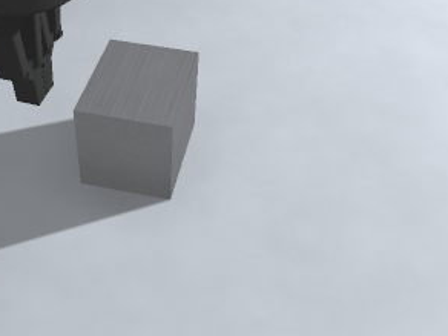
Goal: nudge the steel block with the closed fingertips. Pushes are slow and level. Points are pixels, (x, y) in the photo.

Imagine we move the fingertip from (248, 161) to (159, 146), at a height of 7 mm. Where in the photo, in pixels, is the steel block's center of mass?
(139, 117)

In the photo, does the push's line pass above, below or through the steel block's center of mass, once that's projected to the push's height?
Through it

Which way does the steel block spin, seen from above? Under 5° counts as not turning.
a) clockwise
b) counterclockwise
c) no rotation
c
